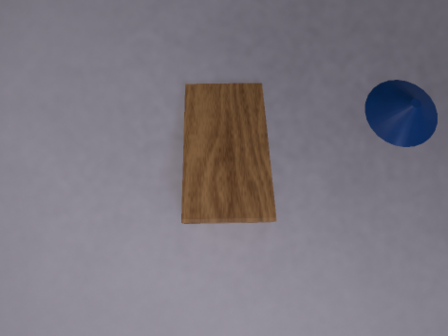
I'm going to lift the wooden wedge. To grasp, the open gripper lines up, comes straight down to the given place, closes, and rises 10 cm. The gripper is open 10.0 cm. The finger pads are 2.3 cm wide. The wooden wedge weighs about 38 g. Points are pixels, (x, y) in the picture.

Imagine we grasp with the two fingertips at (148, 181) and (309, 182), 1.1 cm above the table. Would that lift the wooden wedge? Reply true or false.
true
